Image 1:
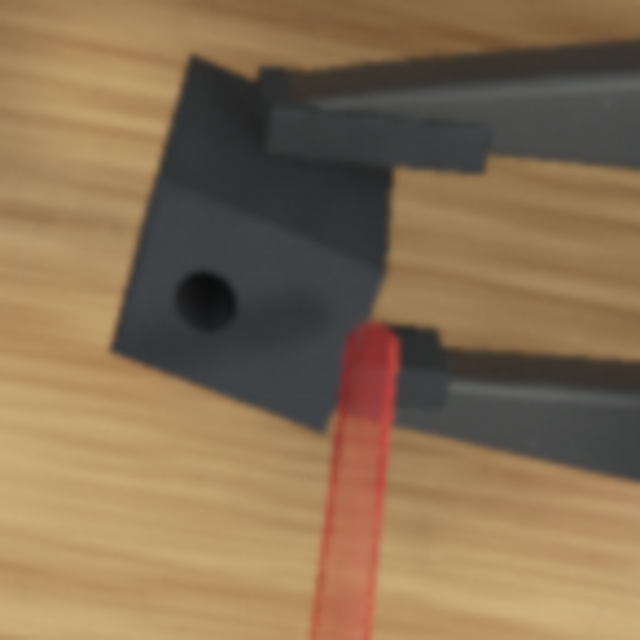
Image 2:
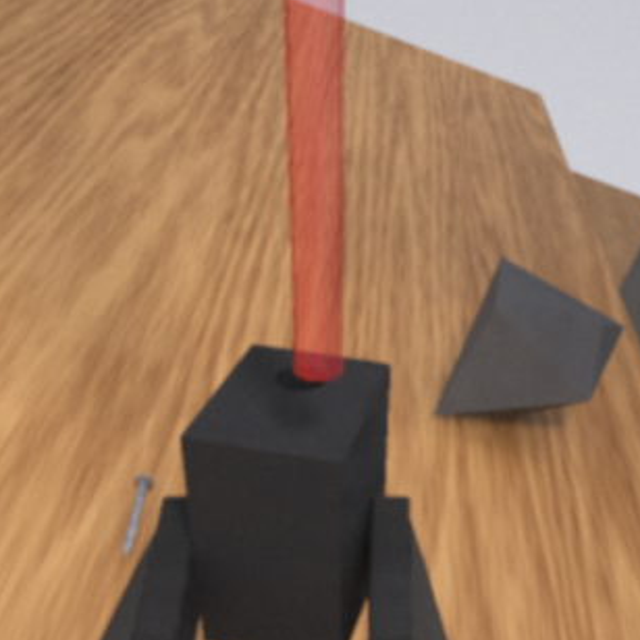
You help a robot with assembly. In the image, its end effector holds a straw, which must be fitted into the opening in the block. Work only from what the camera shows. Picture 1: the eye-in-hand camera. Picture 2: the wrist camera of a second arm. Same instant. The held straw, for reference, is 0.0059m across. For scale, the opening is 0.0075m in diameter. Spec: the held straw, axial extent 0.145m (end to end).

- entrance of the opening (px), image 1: (205, 301)
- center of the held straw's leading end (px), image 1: (372, 346)
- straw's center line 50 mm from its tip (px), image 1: (345, 588)
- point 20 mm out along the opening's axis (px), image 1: (189, 384)
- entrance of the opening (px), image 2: (301, 378)
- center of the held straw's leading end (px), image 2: (318, 370)
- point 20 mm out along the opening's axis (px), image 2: (298, 243)
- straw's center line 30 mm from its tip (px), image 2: (315, 105)
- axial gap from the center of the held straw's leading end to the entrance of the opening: 11.9 mm
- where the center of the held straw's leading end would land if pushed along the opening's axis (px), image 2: (319, 452)
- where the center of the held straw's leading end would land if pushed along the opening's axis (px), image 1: (375, 298)
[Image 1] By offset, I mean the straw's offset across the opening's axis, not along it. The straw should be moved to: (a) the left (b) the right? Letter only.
a
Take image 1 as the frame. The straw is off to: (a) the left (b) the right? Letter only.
b
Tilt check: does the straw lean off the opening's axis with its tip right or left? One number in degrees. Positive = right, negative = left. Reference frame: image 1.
1
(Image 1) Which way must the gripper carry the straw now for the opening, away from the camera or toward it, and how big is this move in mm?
Away from the camera, 4.4 mm.
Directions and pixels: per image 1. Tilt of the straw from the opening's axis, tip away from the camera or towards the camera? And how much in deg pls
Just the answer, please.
0 deg
